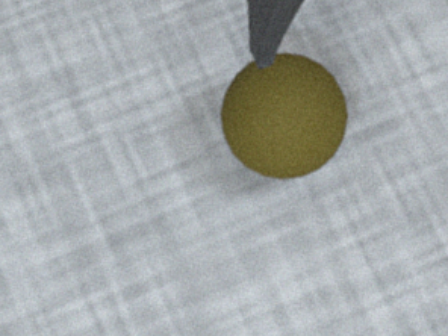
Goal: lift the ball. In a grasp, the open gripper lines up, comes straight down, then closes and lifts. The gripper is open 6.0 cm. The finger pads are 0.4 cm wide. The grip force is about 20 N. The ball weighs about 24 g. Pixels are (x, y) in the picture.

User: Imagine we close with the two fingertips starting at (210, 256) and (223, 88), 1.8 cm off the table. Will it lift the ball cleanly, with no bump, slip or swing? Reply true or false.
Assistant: false
